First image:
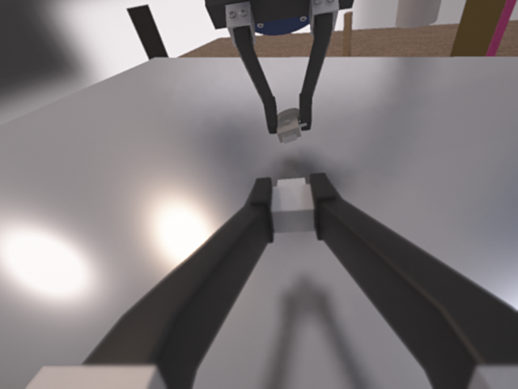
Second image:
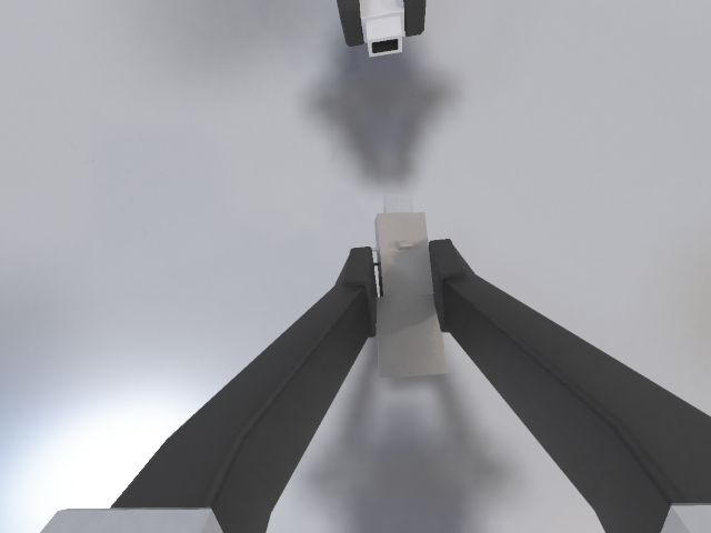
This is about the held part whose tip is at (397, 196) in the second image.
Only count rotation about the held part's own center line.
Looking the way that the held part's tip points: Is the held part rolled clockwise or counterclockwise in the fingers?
Clockwise
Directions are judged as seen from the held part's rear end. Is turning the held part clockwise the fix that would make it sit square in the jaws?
No
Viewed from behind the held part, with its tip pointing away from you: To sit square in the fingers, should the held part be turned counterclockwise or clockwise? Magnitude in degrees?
Counterclockwise, 13 deg
